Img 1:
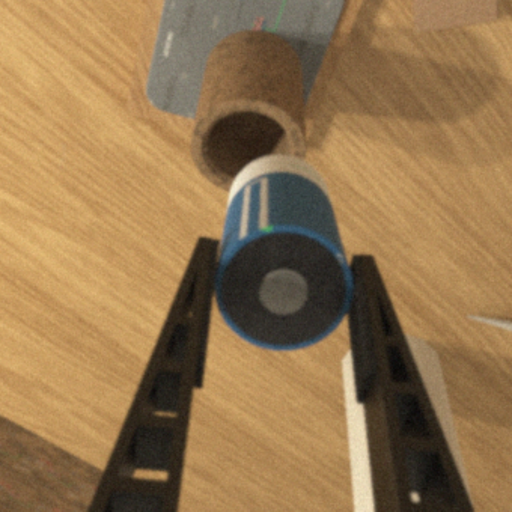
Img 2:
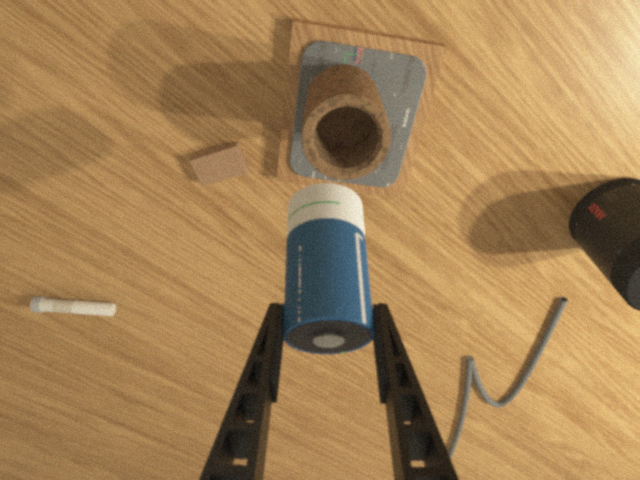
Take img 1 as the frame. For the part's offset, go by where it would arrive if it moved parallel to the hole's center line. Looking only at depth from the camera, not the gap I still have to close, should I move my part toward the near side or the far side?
Toward the far side.
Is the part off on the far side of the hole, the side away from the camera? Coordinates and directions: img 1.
No
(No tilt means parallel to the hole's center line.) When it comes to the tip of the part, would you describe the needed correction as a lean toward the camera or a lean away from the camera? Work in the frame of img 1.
Toward
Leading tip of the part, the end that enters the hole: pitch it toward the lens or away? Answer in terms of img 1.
Toward the lens
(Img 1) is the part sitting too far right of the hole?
yes
